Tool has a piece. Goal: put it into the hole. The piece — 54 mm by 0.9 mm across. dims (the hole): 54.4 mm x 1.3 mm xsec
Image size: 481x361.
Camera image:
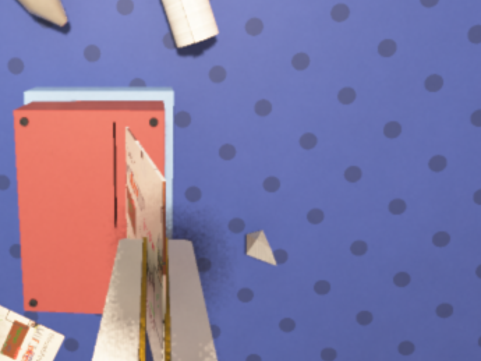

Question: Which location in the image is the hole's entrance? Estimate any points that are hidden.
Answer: (115, 176)
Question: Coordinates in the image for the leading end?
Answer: (127, 188)
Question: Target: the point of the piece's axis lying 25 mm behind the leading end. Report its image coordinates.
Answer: (134, 207)
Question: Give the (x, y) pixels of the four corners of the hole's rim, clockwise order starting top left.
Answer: (113, 124), (115, 124), (117, 226), (114, 226)
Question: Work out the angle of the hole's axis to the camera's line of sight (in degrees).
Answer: 18.3
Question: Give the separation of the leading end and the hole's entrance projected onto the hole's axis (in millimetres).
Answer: 25.9
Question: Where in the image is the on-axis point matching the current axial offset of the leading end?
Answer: (109, 194)
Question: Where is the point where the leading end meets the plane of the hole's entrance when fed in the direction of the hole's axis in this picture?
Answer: (130, 170)
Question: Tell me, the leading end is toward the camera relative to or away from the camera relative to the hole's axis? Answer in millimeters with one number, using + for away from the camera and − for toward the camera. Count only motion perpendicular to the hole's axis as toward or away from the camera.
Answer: -4.7
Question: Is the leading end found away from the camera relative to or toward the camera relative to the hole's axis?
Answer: toward
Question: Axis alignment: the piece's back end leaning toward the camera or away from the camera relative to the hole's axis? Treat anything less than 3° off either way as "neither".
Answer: toward
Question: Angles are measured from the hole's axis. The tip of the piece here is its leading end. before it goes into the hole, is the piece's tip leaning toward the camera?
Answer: no
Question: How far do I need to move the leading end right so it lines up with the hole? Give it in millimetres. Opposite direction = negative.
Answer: -6.7
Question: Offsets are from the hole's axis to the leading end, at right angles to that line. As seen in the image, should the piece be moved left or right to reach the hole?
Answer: Left
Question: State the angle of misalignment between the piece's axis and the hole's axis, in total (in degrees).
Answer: 9.9
